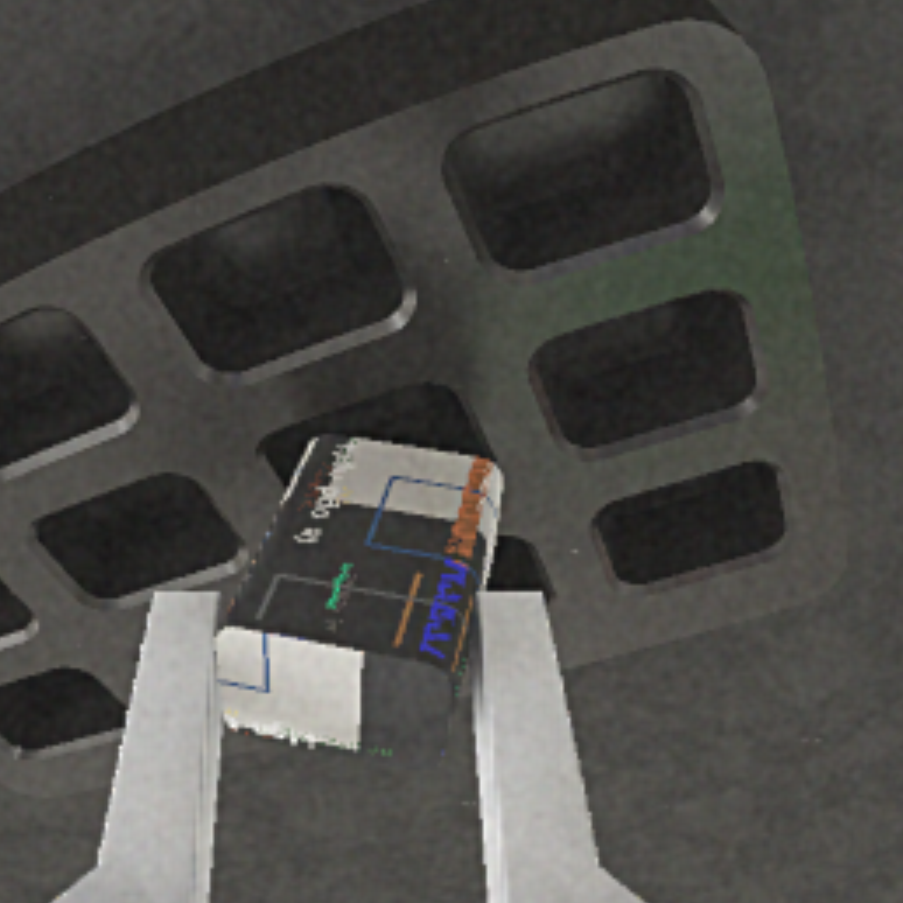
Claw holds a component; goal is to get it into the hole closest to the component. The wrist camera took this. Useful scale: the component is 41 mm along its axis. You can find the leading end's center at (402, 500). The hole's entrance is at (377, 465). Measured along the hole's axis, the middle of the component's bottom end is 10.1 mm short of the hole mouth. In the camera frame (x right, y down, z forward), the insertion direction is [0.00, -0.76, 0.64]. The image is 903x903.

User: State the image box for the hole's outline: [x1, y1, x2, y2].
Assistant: [252, 379, 497, 541]
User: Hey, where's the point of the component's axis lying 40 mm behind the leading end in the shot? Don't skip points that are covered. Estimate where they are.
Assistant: (331, 699)
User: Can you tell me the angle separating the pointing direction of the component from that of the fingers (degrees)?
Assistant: 15 deg
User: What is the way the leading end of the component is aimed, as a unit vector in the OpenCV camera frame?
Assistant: [0.24, -0.67, 0.70]
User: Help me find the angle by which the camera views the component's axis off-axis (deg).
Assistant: 39 deg
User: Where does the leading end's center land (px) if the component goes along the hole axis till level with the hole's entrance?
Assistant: (399, 453)
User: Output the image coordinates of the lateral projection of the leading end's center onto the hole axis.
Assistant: (379, 511)
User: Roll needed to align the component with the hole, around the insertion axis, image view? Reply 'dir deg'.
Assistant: ccw 24
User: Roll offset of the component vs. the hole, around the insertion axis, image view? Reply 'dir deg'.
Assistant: cw 24
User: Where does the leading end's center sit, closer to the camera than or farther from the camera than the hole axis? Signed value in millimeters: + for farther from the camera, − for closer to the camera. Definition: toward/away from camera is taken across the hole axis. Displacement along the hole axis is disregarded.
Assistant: -2.1
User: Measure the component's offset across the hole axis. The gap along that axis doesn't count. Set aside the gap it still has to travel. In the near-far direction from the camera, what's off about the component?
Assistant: It's too near the camera.
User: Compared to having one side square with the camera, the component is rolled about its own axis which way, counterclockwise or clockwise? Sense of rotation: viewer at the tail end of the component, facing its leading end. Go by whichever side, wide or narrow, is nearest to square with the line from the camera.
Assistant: counterclockwise
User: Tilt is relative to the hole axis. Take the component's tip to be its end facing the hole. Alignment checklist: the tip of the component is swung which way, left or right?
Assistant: right
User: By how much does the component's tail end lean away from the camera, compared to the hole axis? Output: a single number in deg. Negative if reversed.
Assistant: -7
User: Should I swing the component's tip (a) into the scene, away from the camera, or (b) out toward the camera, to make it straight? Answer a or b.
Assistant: b
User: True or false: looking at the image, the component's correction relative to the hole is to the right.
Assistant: False
